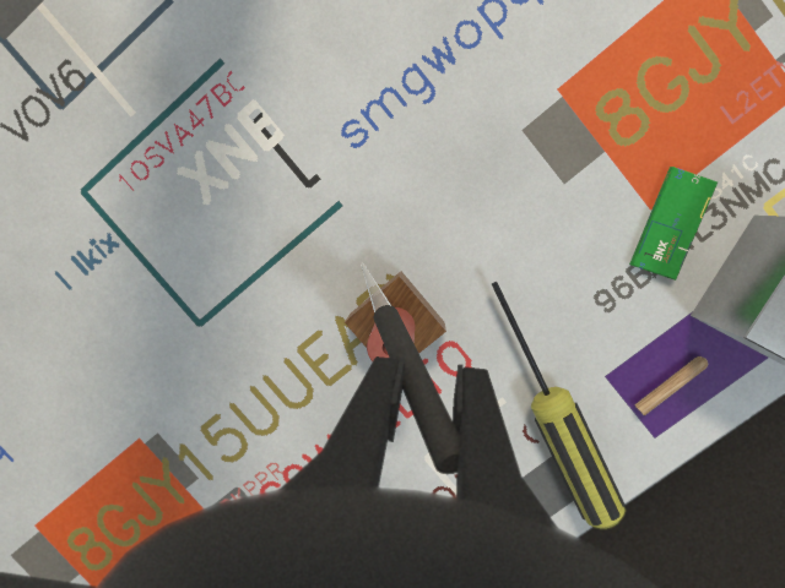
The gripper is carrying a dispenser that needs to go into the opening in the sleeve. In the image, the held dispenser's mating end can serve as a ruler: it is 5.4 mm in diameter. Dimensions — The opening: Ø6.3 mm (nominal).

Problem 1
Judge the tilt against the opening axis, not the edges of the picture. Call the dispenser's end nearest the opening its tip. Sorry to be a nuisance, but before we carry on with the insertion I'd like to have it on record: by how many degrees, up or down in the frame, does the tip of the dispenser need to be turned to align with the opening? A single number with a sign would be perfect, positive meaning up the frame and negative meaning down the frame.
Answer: -18.4°
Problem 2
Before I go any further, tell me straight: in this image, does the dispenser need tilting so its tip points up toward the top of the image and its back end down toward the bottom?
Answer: No
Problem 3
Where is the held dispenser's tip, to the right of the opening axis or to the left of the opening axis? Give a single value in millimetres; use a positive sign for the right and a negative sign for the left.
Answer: -6.6
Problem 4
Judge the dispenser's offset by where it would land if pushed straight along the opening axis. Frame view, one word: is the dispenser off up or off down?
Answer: up
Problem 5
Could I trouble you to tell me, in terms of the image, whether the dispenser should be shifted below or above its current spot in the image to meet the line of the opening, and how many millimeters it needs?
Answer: Below, 37.5 mm
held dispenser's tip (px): x=362, y=264
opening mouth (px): x=390, y=347
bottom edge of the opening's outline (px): x=390, y=355
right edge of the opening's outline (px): x=397, y=348
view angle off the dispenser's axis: 26.7°
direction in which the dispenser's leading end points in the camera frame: [-0.23, -0.45, 0.86]
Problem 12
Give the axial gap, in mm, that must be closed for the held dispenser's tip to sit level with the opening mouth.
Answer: Unclear when looking along the axis: probably 22 to 46 mm. A look from the side would help.
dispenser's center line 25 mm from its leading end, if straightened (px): x=353, y=273
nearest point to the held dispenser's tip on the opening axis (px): x=383, y=376
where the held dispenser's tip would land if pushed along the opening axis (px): x=373, y=254
